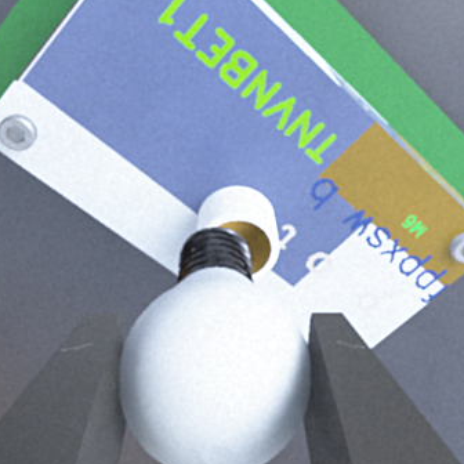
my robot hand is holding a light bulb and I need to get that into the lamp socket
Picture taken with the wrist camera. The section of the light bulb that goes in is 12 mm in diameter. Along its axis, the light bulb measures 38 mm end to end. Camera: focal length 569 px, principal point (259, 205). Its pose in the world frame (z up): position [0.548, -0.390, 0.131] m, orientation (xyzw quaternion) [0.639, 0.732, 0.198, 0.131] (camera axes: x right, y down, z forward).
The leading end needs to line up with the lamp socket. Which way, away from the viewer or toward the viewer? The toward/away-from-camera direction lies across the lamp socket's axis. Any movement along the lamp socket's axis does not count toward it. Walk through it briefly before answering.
Leading end at (215, 255), lamp socket at (237, 250)
Gap along the axis ≈ 7.8 mm
Pushed straight in, it lands at (215, 231)
Its miss has a component of 18.9 px toward the viewer
Scale that way ≈ 4.79 px/mm
Offset = 18.9 / 4.79 = 3.9 mm
Answer: Away

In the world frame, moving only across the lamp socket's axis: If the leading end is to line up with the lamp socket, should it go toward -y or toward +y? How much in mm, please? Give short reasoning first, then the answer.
Move to the right ≈ 3.9 mm, along [-0.14, 0.99, 0.00]
Move away from the viewer ≈ 4.0 mm, along [0.99, 0.14, 0.00]
y: 3.9 × 0.99 + 4.0 × 0.14 = 4.4 mm
Answer: +y, 4.4 mm

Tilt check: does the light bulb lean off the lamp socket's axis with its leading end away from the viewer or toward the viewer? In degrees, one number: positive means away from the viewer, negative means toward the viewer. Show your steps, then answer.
Leading end at (215, 255)
30 mm back along its center line: (216, 395)
If it were straight, that would be at (213, 389)
The difference has a component of 5.9 px away from the viewer
At about 6.19 px/mm, that's 5.9 / 6.19 = 1.0 mm
Its back end leans asin(1.0 / 30) = 2° that way, so its leading end points toward the viewer
Answer: -2

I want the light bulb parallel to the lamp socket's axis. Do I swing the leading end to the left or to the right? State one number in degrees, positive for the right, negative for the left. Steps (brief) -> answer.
Leading end at (215, 255)
30 mm back along its center line: (216, 395)
If it were straight, that would be at (213, 389)
The difference has a component of 2.9 px to the right
At about 8.4 px/mm, that's 2.9 / 8.4 = 0.3 mm
Its back end leans asin(0.3 / 30) = 1° that way, so its leading end points to the left
Answer: +1

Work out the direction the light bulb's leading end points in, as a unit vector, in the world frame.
[-0.03, -0.02, -1.00]

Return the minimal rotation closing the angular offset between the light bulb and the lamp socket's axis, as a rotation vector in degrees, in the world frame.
[1, -2, 0]
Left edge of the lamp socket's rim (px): (203, 251)
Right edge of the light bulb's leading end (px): (249, 254)
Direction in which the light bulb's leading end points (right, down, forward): [-0.07, -0.48, 0.87]
